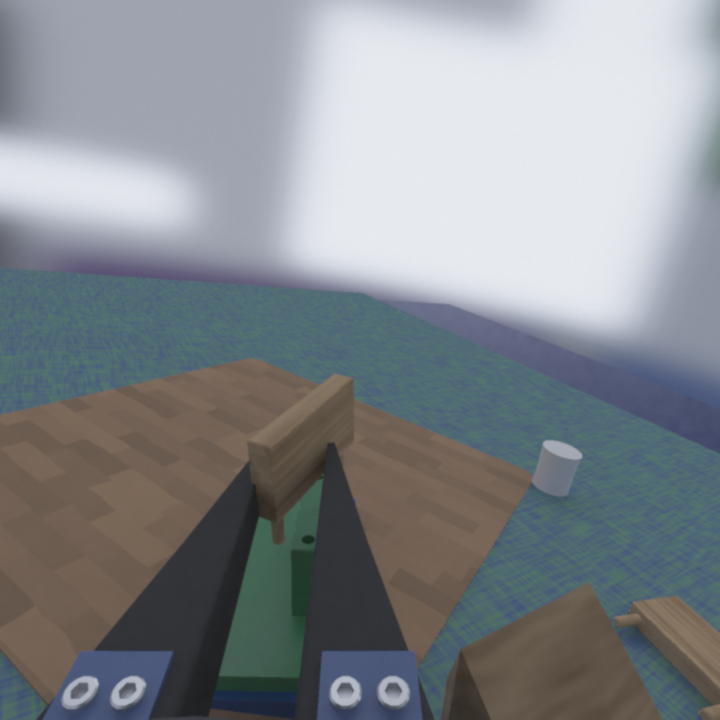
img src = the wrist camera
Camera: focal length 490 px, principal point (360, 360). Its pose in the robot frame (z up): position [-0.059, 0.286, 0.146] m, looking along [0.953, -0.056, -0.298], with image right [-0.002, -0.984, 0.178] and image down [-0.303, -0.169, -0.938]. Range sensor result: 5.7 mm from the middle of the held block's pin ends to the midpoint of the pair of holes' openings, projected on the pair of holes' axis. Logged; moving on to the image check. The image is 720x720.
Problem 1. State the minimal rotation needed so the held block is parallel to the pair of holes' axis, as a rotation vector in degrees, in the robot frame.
[2, 6, -1]
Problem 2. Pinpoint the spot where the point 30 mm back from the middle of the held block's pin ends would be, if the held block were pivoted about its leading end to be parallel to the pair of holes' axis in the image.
(311, 426)
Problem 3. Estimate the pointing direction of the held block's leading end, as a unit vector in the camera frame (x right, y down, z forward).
[0.00, 0.92, 0.40]
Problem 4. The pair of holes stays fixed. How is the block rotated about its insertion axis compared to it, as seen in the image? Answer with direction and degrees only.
clockwise 27 degrees
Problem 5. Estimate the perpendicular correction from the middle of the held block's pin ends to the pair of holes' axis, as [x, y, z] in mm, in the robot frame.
[8.1, 0.0, 0.0]
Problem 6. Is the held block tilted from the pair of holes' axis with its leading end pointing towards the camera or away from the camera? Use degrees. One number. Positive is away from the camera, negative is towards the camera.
+6
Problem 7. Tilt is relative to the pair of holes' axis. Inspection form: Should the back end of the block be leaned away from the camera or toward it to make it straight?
The back end should be leaned 6° away from the camera.
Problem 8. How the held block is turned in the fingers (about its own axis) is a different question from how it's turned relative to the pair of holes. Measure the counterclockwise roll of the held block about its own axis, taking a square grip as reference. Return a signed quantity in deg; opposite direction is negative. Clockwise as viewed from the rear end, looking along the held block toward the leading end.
-27
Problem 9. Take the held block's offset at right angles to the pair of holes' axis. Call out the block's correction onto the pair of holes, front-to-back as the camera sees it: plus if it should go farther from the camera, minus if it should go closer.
+8.1 mm
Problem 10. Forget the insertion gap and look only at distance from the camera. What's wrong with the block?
Too close to the camera.
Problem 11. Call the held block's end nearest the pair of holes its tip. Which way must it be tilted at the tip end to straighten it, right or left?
left
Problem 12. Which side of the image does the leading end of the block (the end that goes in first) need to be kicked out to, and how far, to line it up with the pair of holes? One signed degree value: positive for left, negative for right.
2°
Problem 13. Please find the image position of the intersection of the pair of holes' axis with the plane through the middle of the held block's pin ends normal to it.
(313, 491)
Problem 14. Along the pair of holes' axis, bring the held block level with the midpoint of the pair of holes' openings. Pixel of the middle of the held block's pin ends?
(311, 518)
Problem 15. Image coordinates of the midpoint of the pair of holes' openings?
(313, 505)
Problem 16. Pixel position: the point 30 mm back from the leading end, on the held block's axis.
(307, 430)
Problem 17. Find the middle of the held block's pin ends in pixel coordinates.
(311, 504)
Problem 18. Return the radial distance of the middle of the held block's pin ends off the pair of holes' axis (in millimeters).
8.1 mm
